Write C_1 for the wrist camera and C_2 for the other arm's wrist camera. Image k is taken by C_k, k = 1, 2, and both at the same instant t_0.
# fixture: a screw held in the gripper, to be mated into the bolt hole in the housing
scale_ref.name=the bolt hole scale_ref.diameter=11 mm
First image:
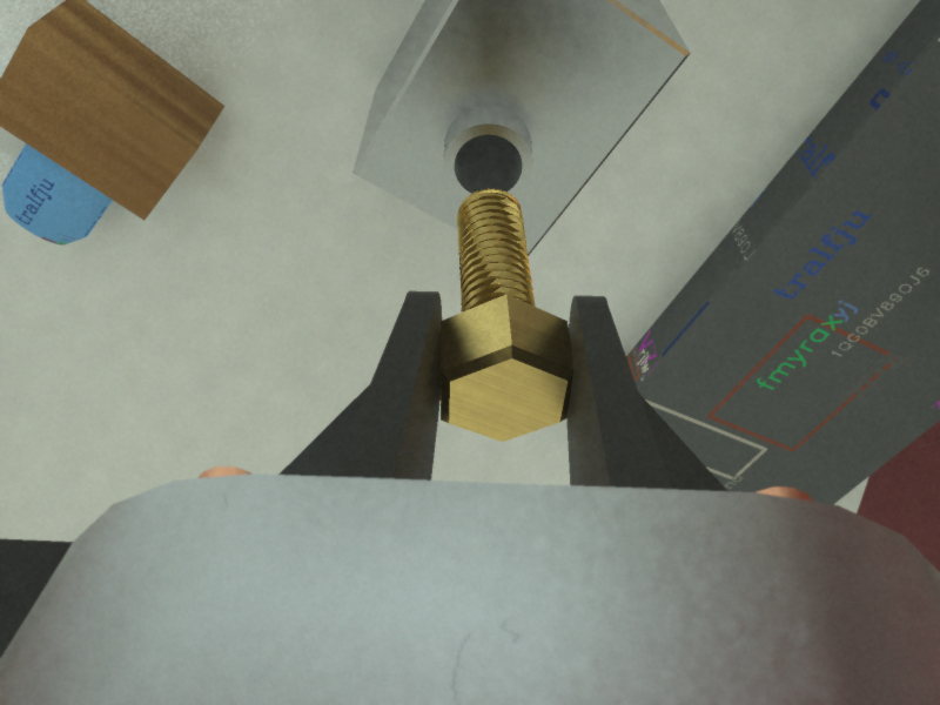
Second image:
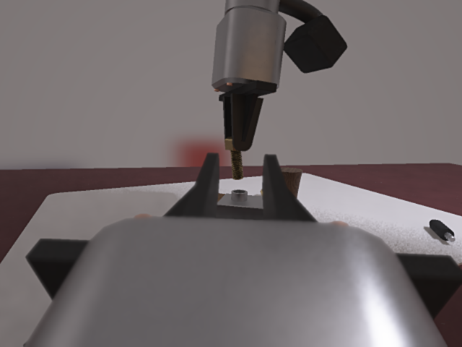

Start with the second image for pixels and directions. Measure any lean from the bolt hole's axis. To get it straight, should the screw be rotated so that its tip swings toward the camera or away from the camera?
Toward the camera
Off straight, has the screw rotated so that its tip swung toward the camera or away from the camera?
Away from the camera
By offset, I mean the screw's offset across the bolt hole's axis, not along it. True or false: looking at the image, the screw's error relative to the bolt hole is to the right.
False
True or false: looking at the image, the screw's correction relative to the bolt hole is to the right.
True
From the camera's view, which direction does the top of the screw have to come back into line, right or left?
Right
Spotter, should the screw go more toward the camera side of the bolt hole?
No
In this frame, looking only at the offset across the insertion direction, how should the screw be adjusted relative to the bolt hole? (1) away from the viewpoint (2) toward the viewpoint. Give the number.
1
